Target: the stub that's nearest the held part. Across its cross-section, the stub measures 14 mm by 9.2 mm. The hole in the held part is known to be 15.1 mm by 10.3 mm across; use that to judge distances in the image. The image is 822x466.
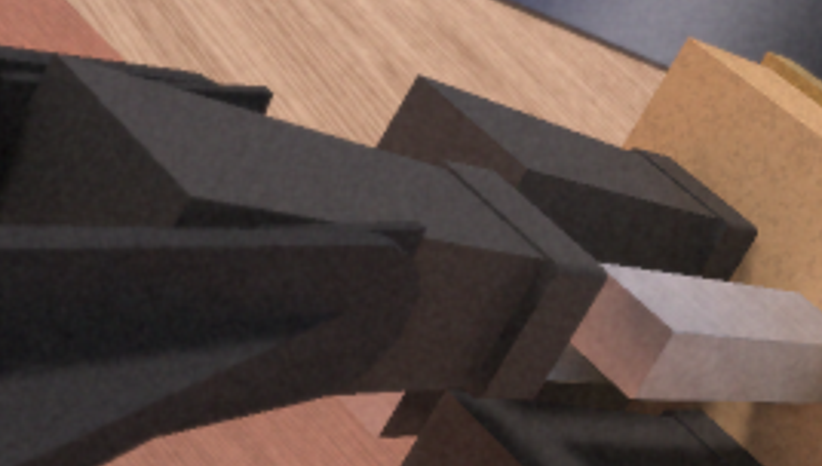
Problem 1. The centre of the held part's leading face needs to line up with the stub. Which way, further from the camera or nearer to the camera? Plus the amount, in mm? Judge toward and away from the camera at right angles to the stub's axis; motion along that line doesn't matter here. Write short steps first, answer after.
Leading end at (511, 282), stub at (613, 329)
Gap along the axis ≈ 11.6 mm
Pushed straight on, it lands at (582, 291)
Its miss has a component of 35.9 px further from the camera
Scale that way ≈ 7.05 px/mm
Offset = 35.9 / 7.05 = 5.1 mm
=> 5.1 mm nearer

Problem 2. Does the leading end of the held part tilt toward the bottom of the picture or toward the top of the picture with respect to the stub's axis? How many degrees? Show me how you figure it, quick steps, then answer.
Leading end at (511, 282)
10 mm back along its center line: (443, 274)
If it were straight, that would be at (443, 274)
The difference has a component of 0.1 px toward the top of the picture
At about 9.94 px/mm, that's 0.1 / 9.94 = 0.0 mm
Its back end leans asin(0.0 / 10) = 0° that way
=> 0 deg

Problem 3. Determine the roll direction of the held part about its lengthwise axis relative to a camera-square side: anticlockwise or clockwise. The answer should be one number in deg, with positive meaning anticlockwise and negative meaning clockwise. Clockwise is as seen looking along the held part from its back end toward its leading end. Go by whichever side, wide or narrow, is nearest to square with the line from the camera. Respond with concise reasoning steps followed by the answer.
Across its leading end, its midline runs from (473, 346) to (550, 218)
Square to the camera, that would run from (499, 359) to (523, 206)
So it's rolled about 29° clockwise
=> -29
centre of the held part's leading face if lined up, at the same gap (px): (543, 323)
